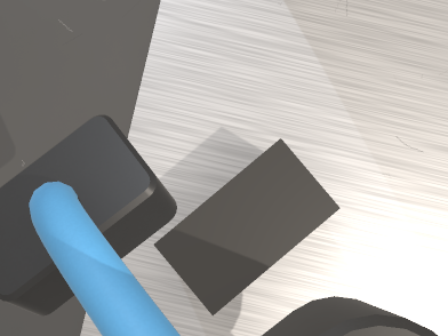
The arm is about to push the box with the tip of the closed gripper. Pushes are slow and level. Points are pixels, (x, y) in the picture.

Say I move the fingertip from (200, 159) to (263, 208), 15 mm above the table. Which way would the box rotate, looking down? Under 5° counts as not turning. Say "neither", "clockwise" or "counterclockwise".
clockwise

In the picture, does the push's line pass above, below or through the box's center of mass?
Above it

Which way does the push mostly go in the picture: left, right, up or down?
right
